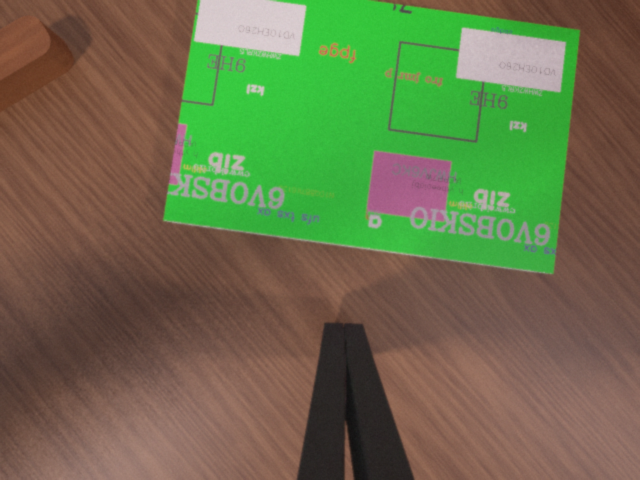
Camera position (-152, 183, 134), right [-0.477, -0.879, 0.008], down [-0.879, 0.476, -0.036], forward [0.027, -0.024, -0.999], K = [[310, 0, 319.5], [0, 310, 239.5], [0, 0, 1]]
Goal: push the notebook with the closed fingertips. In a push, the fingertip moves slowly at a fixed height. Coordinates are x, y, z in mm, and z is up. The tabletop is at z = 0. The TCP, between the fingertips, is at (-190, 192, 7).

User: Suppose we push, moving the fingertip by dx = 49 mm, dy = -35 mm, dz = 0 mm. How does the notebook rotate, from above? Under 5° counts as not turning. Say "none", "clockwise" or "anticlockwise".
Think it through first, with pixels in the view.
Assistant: The push goes from (341, 343) to (359, 197).
In the view, it goes mostly up.
The center of mass is at (372, 130).
The push's line passes through the center of mass.
Pushing up, through the center of mass, slides it with almost no turn.
Answer: none
